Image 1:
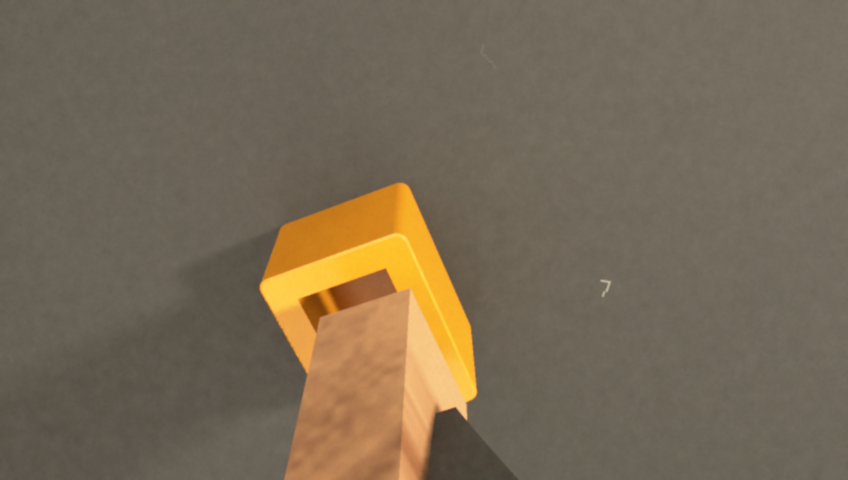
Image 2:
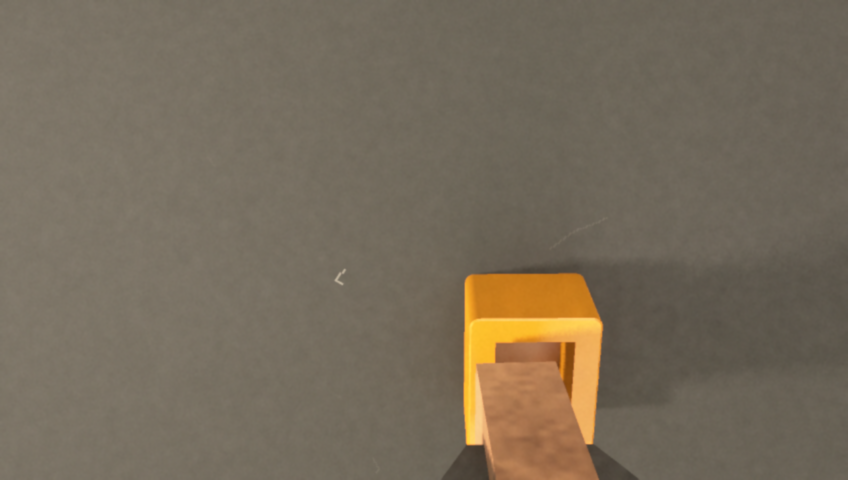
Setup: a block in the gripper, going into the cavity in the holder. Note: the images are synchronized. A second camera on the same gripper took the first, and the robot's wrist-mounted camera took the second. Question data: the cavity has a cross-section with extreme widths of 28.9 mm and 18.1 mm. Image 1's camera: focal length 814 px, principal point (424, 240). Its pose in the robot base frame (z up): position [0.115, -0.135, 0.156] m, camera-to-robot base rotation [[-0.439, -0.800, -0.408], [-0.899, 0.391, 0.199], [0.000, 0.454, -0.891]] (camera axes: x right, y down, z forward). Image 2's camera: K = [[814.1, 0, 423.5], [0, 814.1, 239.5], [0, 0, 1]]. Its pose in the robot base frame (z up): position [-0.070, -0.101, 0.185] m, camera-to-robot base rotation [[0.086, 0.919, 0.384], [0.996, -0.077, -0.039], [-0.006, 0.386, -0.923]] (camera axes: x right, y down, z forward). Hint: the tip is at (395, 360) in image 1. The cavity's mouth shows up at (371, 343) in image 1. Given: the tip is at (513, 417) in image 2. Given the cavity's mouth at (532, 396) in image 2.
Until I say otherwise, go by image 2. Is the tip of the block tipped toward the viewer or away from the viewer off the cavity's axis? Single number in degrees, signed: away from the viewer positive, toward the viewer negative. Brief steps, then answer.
Tip at (513, 417)
20 mm back along its center line: (526, 472)
If it were straight, that would be at (523, 475)
The difference has a component of 2.6 px toward the viewer
At about 4.05 px/mm, that's 2.6 / 4.05 = 0.6 mm
Its back end leans asin(0.6 / 20) = 2° that way, so its tip points away from the viewer
Answer: 2
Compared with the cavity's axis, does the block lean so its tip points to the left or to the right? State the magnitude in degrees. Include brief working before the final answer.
Tip at (513, 417)
20 mm back along its center line: (526, 472)
If it were straight, that would be at (523, 475)
The difference has a component of 4.1 px to the right
At about 5.01 px/mm, that's 4.1 / 5.01 = 0.8 mm
Its back end leans asin(0.8 / 20) = 2° that way, so its tip points to the left
Answer: 2° left
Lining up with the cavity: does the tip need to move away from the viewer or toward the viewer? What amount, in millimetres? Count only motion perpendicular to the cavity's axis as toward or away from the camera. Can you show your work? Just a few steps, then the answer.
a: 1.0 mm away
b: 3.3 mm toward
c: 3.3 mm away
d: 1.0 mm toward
Image 2: tip at (513, 417), cavity at (532, 396)
Image 1: tip at (395, 360), cavity at (371, 343)
Let g be the gap along the axis, d the offset away from image 2's camera, and s the offset to the right in image 2
s ≈ -5.1 mm
In image 2 it looks 3.7 mm out along the axis: 0.56 g + 0.83 d + 0.02 s = 3.7
In image 1 it looks 2.7 mm out along the axis: 0.57 g - 0.64 d + 0.52 s = 2.7
Solving: g = 8.3 mm, d = -1.0 mm
Answer: a
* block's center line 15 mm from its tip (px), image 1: (391, 416)
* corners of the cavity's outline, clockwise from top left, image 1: (297, 299), (385, 268), (442, 385), (359, 412)
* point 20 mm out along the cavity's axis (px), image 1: (365, 409)
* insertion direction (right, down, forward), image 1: [0.00, -0.45, 0.89]
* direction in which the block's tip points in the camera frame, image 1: [0.02, -0.50, 0.87]
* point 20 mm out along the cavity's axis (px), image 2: (544, 450)
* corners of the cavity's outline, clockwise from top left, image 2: (495, 342), (575, 342), (568, 447), (492, 447)
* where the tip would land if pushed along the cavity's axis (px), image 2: (510, 396)
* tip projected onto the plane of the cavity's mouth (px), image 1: (396, 335)
